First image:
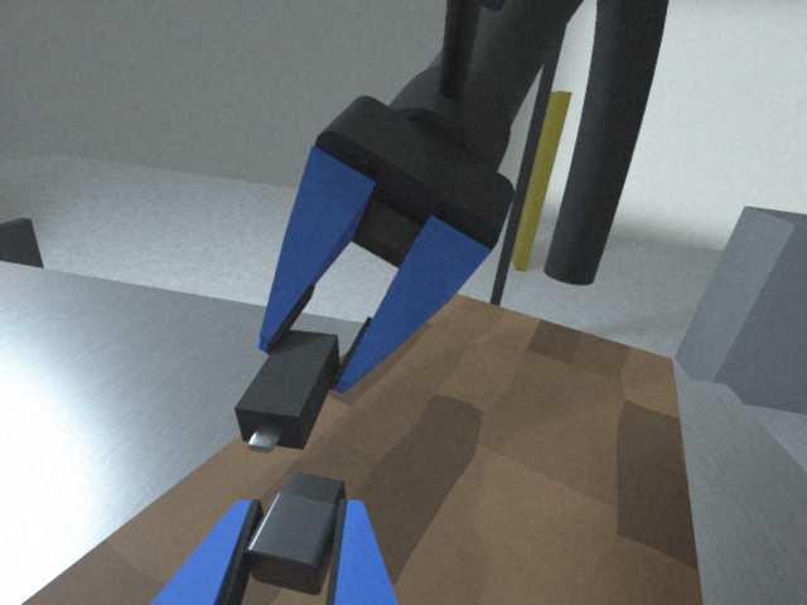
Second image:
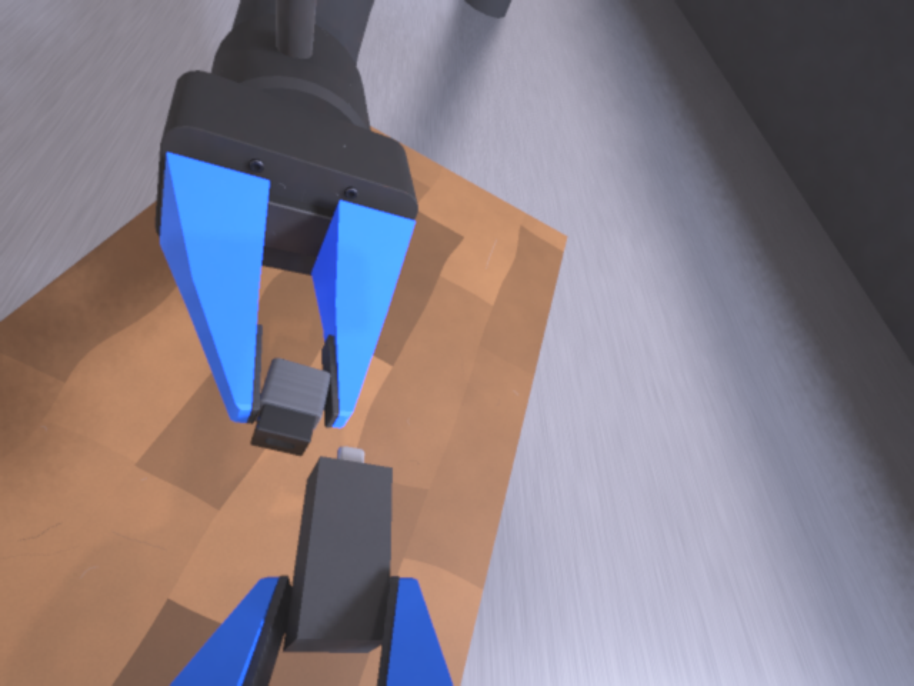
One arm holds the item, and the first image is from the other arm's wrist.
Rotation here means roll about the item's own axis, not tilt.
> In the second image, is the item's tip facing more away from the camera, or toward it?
away

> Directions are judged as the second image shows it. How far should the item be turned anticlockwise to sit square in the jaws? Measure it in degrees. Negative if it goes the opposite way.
26.2

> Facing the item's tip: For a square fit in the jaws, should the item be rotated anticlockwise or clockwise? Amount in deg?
26.2° clockwise

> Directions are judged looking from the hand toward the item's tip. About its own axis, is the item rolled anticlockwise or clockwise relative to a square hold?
clockwise
